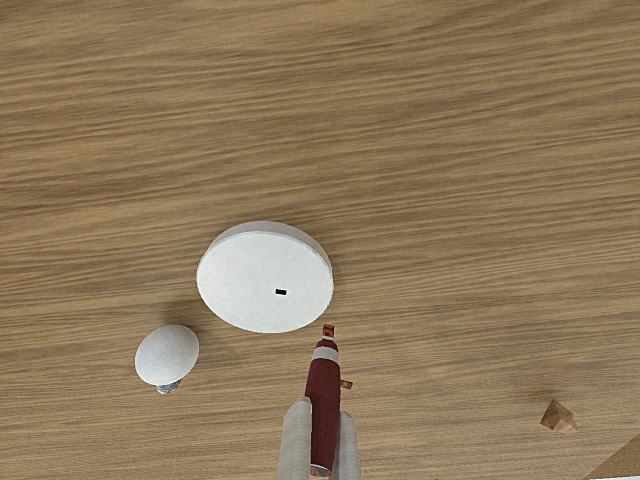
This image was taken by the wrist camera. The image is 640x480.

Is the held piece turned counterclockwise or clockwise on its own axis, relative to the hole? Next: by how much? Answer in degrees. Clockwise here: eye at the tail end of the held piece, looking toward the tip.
Hard to tell from this view: somewhere between 27° clockwise and 8° counterclockwise. A closer look or another angle would help.
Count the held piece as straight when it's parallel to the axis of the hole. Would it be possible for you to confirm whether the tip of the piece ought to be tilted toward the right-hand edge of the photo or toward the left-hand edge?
It ought to be tilted toward the left-hand edge.
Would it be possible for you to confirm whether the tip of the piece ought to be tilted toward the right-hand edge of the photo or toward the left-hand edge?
It ought to be tilted toward the left-hand edge.
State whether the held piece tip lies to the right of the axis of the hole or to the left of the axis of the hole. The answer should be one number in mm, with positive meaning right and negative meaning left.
19.5
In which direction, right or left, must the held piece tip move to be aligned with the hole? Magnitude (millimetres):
19.5 mm left
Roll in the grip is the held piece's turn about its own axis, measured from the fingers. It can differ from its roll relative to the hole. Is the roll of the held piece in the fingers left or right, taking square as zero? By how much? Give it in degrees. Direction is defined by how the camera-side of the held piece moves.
Hard to tell from this view: probably between 43° left and 7° left. I'd look again from closer, or from another side.
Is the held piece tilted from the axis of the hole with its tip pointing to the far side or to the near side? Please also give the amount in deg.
6° to the far side
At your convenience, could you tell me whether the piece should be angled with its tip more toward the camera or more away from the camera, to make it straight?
Toward
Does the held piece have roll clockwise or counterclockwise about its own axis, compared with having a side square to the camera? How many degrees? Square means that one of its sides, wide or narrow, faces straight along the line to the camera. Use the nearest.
Unclear from this view: probably between 24° clockwise and 11° counterclockwise. A closer look or another angle would help.
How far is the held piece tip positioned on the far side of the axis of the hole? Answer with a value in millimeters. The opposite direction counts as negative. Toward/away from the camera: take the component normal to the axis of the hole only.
-7.5
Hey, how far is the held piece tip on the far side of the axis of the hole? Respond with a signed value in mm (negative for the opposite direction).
-7.5
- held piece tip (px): (329, 327)
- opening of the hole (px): (281, 292)
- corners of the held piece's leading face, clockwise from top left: (324, 323), (335, 326), (333, 330), (322, 327)
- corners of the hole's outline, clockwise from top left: (276, 289), (286, 290), (285, 295), (275, 293)
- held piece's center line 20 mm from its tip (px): (323, 382)
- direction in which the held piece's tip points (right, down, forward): [0.11, -0.41, 0.91]
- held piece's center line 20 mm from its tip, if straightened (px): (333, 387)
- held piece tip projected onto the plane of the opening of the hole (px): (325, 280)
